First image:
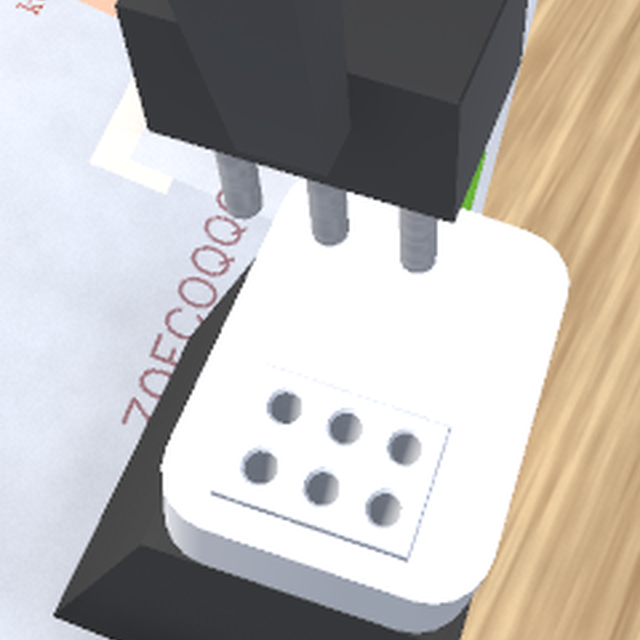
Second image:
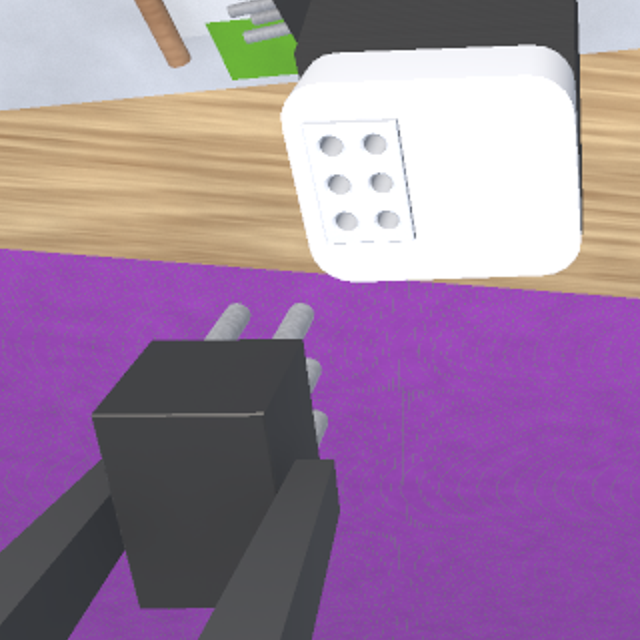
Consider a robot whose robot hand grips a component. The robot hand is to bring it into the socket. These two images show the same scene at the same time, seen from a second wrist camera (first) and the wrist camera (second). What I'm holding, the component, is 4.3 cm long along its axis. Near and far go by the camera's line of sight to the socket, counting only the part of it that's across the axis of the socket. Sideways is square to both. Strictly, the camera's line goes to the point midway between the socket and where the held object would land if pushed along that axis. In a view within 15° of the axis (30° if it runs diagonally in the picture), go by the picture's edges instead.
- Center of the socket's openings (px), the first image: (335, 456)
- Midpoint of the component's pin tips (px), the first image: (348, 194)
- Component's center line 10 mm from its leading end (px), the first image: (345, 149)
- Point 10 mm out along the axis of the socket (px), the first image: (340, 438)
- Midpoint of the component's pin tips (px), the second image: (278, 368)
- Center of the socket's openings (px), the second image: (359, 185)
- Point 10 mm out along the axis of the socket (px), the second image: (352, 203)
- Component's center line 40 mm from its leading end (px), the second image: (204, 505)
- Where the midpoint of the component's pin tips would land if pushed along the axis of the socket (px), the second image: (366, 162)
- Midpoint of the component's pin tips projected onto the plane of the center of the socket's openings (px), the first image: (305, 430)
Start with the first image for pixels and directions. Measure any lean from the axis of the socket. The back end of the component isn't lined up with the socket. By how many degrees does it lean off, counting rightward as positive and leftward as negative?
-8°
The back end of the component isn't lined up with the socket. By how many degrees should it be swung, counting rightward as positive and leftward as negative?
+8°
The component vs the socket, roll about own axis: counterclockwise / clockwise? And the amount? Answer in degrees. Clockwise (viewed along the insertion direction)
Clockwise, 2 degrees
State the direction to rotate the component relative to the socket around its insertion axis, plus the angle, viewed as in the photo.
counterclockwise, 2°
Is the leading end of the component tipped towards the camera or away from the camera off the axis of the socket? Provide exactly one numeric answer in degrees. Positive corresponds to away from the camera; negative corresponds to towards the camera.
-2
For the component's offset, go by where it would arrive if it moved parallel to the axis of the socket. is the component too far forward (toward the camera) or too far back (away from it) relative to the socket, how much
too far back, 4.0 mm
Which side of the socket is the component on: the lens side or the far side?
the far side
